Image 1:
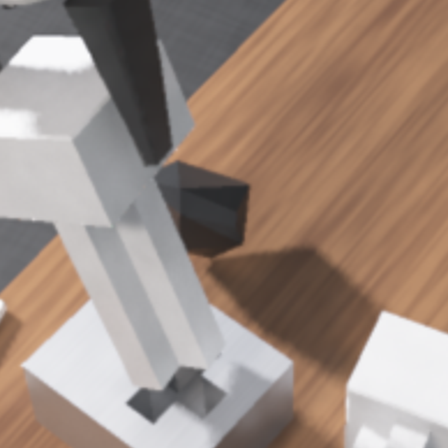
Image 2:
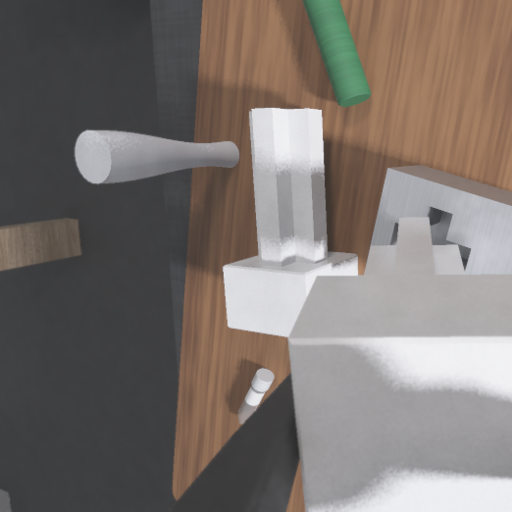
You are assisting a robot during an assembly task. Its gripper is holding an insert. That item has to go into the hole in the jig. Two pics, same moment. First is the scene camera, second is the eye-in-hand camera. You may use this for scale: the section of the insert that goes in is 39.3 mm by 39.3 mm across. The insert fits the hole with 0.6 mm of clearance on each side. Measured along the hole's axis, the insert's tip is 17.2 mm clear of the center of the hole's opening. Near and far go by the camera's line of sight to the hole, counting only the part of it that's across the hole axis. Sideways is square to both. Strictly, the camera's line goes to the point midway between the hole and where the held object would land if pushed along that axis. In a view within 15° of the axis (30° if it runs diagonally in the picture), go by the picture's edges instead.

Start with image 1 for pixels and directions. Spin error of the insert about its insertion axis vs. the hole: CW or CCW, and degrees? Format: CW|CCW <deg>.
CCW 13
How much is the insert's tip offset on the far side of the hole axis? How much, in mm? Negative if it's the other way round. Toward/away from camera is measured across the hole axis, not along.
1.1
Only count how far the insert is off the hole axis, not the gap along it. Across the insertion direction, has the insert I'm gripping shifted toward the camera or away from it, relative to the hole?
It has shifted away from the camera.
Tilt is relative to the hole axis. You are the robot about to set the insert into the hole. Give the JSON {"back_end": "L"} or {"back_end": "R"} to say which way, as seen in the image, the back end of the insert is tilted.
{"back_end": "L"}
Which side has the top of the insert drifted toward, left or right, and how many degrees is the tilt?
Left, 14°
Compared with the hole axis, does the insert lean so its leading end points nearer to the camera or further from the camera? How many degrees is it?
Nearer, 20°
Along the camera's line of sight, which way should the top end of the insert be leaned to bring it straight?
Toward the camera
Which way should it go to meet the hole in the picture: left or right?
Left
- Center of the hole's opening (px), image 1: (175, 377)
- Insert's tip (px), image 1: (174, 351)
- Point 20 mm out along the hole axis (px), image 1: (171, 349)
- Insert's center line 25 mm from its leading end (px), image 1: (151, 301)
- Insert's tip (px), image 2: (414, 258)
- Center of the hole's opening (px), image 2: (428, 249)
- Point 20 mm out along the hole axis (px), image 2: (412, 257)
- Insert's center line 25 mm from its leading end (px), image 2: (414, 280)
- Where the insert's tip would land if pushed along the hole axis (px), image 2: (428, 251)
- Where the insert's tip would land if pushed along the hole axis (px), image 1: (177, 374)
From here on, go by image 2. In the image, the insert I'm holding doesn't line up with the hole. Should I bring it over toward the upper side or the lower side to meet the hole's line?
upper
